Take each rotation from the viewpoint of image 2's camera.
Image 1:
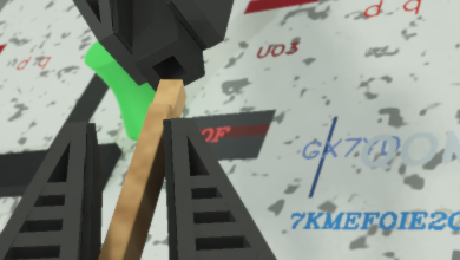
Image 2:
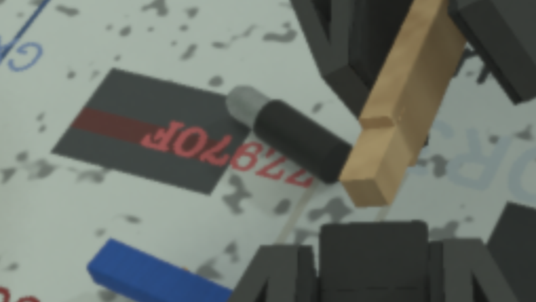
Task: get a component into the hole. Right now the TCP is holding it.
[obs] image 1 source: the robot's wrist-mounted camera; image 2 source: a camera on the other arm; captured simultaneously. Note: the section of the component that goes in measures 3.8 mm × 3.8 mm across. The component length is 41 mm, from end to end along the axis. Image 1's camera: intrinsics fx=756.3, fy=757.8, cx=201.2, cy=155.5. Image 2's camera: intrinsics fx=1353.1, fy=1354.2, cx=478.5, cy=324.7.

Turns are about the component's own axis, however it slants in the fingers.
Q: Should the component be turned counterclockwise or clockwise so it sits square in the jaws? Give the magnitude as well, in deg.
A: Counterclockwise, 10 deg
